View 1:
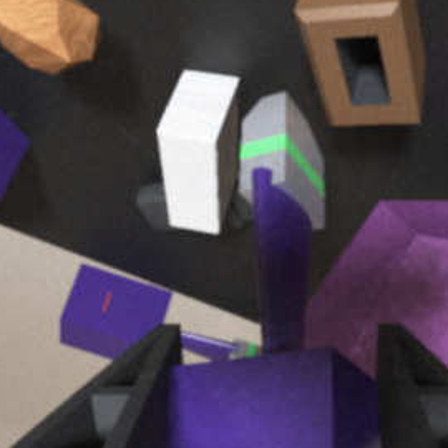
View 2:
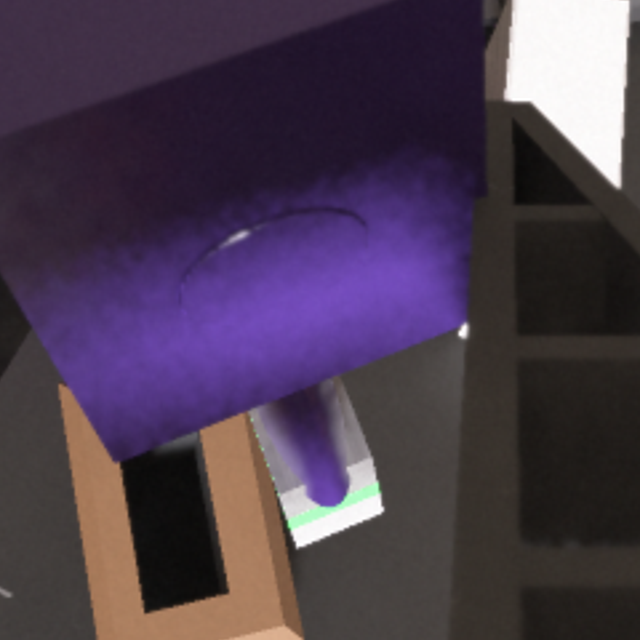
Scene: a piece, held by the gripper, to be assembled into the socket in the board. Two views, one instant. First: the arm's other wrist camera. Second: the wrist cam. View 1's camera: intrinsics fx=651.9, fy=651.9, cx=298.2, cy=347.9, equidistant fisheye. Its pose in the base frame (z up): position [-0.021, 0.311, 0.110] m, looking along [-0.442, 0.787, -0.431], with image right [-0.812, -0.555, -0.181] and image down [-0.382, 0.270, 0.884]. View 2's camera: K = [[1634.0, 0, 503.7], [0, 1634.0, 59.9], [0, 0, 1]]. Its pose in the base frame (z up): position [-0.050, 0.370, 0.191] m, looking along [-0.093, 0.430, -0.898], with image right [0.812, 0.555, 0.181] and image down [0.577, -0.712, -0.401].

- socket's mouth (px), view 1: (364, 72)
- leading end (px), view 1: (285, 109)
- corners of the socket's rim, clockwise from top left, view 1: (333, 38), (377, 35), (391, 104), (351, 106)
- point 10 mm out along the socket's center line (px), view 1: (358, 101)
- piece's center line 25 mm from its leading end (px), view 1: (283, 209)
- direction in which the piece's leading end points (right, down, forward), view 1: [0.00, -0.96, 0.30]
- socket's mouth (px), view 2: (171, 514)
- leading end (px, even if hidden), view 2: (315, 470)
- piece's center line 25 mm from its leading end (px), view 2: (290, 385)
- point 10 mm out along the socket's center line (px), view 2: (171, 500)
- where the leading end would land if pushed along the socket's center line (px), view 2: (307, 488)
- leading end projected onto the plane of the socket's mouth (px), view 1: (295, 74)

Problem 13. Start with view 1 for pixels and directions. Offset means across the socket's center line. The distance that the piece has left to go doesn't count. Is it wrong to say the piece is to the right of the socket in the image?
Yes

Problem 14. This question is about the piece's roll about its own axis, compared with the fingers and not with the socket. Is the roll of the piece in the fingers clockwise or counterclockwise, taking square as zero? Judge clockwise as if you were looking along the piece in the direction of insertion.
counterclockwise

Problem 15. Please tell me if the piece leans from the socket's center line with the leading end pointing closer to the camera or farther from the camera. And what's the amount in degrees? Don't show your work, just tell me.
7° closer

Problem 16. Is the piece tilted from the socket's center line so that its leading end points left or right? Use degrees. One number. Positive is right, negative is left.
-12

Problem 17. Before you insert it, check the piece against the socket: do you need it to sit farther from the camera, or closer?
Closer

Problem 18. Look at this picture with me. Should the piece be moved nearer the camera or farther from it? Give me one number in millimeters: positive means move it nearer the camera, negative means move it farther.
+5.5 mm

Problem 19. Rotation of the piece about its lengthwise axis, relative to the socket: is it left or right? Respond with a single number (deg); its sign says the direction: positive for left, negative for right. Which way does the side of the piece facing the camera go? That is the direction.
8

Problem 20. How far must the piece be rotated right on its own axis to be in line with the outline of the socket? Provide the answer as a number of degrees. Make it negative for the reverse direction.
8
